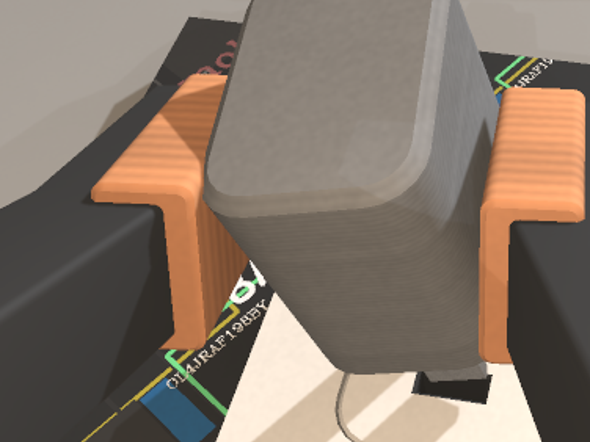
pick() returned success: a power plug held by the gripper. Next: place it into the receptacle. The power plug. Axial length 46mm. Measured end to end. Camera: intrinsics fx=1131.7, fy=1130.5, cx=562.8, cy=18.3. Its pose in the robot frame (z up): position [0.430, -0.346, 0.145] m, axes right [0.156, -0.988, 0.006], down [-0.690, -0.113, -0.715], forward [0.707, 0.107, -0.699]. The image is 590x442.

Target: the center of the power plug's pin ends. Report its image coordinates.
(464, 321)
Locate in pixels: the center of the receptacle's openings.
(464, 333)
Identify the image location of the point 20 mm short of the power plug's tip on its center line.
(415, 230)
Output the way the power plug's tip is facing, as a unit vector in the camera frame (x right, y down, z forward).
[0.18, 0.65, 0.73]
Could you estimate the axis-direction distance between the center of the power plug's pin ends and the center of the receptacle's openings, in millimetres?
2
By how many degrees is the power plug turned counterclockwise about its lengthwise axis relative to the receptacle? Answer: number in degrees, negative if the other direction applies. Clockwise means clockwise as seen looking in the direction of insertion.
+7
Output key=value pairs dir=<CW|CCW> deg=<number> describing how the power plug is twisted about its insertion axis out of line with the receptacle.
dir=CCW deg=7
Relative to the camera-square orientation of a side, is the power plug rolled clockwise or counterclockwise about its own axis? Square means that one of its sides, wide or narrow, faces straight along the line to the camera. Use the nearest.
clockwise
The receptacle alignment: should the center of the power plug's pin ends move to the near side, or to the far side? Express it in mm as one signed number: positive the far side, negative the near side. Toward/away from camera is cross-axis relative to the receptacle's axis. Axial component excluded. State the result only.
0
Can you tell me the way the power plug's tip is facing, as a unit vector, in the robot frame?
[0.10, -0.18, -0.98]
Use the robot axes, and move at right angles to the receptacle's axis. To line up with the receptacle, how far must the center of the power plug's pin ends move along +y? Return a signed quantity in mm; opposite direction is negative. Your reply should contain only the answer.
0
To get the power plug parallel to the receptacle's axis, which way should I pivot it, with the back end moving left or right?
right
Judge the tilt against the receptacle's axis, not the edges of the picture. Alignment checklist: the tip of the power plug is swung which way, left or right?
right
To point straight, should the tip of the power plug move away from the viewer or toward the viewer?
toward
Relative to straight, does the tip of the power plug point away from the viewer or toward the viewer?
away
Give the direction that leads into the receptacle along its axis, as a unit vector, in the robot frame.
[0.00, 0.00, -1.00]
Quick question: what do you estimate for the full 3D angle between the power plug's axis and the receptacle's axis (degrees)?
12
